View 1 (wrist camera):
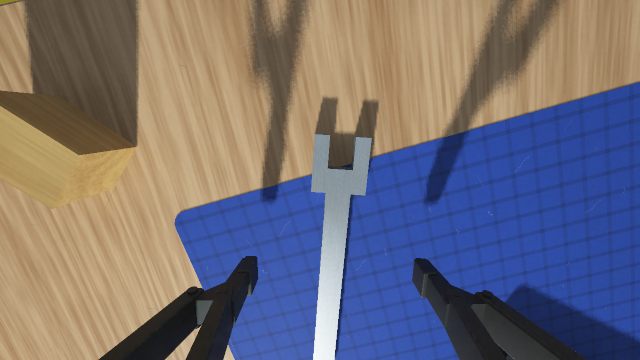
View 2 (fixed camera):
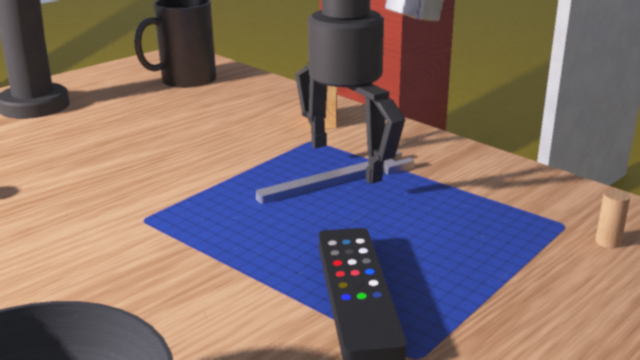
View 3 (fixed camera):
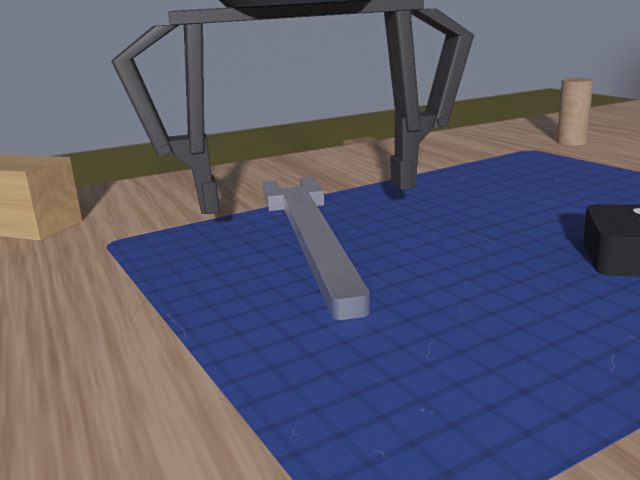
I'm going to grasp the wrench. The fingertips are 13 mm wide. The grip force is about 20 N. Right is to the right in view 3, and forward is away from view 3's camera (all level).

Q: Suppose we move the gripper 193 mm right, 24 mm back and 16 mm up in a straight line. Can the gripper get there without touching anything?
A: Yes.
